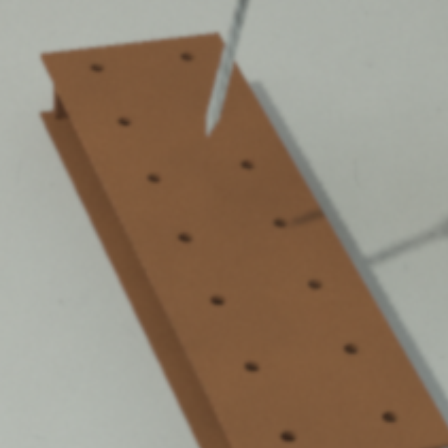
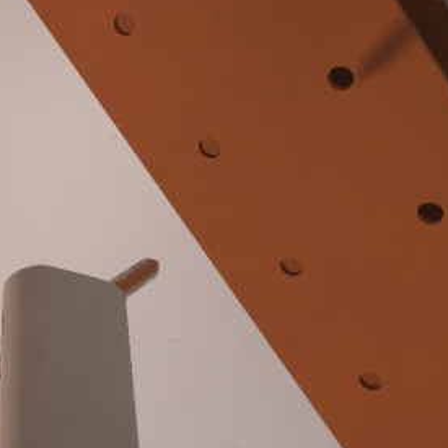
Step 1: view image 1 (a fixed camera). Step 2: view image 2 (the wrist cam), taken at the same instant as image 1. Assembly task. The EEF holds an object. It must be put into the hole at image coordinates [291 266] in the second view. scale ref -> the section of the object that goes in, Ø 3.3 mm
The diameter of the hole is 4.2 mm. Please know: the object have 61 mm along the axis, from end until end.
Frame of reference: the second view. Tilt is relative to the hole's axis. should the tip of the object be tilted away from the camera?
no

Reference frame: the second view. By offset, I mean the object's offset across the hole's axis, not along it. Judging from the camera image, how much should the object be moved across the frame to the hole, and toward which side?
18.9 mm toward the right

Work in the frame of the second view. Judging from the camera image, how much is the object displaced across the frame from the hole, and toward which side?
18.9 mm toward the left

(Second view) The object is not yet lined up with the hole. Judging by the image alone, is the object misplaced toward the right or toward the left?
Toward the left

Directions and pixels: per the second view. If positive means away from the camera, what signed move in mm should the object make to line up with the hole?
+13.9 mm

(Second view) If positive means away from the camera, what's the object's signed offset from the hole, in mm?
-13.9 mm
